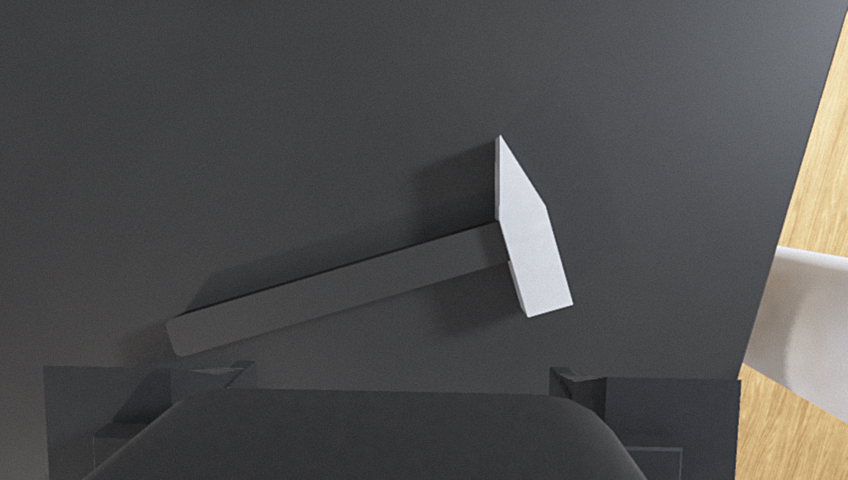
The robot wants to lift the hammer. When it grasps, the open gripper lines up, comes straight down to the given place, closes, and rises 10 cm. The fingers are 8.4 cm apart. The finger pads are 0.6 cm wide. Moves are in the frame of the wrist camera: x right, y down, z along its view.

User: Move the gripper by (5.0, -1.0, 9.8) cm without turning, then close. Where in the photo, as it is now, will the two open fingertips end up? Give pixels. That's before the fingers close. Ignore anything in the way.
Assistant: (427, 302) and (608, 305)

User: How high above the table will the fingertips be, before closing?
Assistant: 1.4 cm

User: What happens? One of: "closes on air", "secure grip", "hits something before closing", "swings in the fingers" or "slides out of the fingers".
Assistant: secure grip

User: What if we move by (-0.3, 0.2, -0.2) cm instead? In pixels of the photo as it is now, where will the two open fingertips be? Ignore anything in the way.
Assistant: (246, 385) and (541, 391)

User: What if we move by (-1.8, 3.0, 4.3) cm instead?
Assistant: (244, 428) and (473, 433)

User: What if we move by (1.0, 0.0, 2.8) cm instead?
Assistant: (312, 354) and (560, 359)

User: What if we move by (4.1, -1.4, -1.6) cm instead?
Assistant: (397, 335) and (724, 341)
